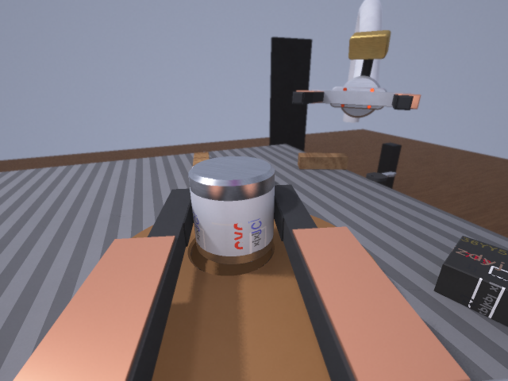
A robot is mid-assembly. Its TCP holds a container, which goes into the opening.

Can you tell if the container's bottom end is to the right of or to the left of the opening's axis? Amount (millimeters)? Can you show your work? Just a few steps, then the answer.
Leading end at [235, 242], opening at [231, 246]
Gap along the axis ≈ 3.0 mm
Pushed straight in, it lands at [235, 247]
Its miss has a component of 3.8 px right
Scale that way ≈ 1.78 px/mm
Offset = 3.8 / 1.78 = 2.1 mm
Answer: Right, 2.1 mm

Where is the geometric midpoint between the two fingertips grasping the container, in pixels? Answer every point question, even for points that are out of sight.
[233, 195]

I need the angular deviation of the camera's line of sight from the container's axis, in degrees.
56°

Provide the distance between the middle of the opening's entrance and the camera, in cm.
14.9 cm

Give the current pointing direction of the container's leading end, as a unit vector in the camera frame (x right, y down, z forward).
[0.01, 0.92, 0.39]

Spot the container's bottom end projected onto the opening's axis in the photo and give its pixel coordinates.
[231, 241]
